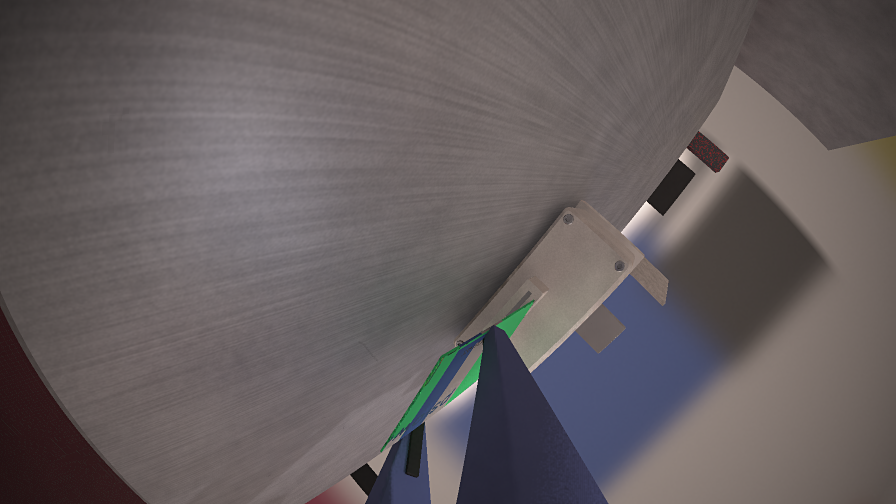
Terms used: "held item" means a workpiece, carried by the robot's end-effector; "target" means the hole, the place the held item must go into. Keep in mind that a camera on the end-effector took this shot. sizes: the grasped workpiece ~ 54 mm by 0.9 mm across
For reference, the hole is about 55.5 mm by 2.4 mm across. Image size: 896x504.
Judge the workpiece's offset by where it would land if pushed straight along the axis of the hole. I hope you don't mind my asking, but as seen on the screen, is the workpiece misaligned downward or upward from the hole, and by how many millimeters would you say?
Downward, 5.1 mm

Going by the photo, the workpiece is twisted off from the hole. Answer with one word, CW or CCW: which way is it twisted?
CCW

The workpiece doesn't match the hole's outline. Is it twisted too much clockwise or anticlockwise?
anticlockwise

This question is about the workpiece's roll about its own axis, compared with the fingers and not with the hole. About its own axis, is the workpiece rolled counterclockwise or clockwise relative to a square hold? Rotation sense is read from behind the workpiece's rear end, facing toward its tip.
Counterclockwise

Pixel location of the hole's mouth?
(497, 328)

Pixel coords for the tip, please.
(507, 340)

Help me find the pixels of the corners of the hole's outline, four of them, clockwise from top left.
(528, 290), (532, 293), (468, 360), (466, 357)

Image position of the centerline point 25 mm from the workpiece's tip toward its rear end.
(486, 355)

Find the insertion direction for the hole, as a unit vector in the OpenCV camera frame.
[0.53, -0.07, 0.85]

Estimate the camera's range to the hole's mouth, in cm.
19.7 cm

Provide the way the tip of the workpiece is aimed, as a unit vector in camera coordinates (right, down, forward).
[0.53, -0.07, 0.85]

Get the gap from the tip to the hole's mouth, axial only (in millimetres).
2.0

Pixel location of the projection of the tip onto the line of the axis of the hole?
(495, 329)

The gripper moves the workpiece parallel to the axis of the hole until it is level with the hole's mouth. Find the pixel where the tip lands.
(508, 339)

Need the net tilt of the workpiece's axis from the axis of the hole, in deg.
0
